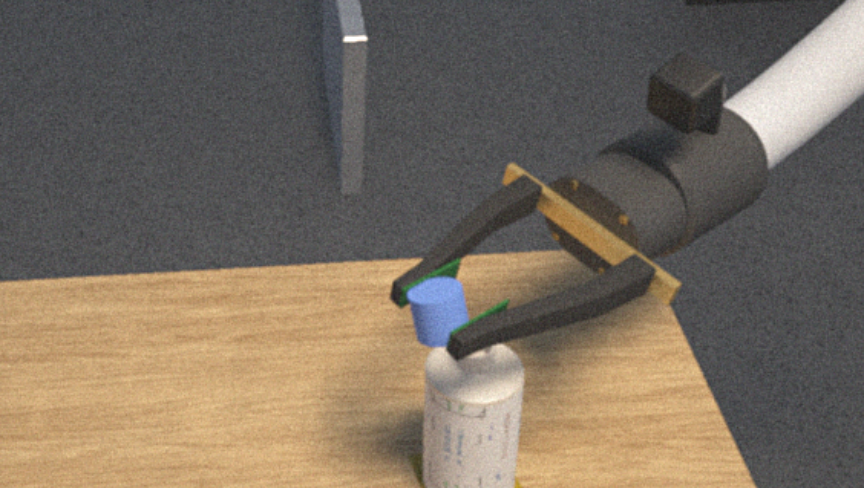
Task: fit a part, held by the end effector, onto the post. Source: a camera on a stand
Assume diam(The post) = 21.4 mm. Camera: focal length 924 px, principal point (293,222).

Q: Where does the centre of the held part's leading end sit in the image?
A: (443,333)

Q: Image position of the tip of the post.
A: (475,345)

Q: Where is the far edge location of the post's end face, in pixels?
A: (475,333)

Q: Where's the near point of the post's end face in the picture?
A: (475,358)

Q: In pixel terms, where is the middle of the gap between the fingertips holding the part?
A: (424,320)

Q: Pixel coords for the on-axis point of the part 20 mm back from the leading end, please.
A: (436,298)

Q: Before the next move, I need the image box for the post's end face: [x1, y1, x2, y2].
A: [456, 333, 494, 358]

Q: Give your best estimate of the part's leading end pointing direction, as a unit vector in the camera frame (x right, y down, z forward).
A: [0.23, 0.91, 0.35]

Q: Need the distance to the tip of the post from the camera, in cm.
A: 51.4 cm

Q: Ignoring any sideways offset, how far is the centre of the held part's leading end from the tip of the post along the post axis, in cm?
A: 3.51 cm

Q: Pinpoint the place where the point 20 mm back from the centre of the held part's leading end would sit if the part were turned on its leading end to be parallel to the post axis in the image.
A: (444,301)

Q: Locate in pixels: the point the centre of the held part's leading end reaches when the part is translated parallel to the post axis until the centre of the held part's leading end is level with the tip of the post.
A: (442,386)

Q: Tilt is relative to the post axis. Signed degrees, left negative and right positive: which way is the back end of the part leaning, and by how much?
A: -12°

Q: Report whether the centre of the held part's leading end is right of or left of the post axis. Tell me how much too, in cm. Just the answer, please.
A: Left, 1.64 cm

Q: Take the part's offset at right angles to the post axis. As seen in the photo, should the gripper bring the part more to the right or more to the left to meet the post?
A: It should bring it more to the right.

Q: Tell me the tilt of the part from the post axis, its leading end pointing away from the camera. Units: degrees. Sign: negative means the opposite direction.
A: -10

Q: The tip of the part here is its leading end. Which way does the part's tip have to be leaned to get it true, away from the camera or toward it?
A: Away

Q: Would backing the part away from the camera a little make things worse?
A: No

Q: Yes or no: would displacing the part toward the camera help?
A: No
